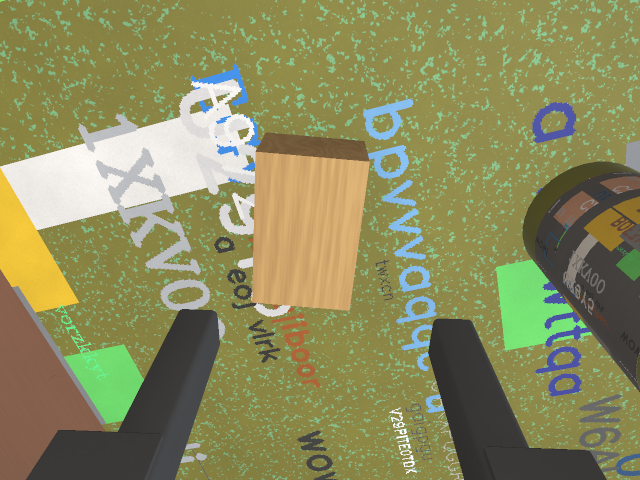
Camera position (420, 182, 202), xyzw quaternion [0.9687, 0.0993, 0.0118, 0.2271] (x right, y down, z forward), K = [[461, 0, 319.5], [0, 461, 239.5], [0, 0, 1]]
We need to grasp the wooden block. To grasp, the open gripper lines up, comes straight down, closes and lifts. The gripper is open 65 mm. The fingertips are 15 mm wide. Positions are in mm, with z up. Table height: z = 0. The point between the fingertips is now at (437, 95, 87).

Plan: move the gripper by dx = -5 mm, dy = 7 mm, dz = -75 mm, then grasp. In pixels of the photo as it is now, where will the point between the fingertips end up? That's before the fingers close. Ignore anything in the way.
(318, 213)

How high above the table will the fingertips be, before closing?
12 mm

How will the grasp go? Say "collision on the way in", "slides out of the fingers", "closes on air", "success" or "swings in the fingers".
success
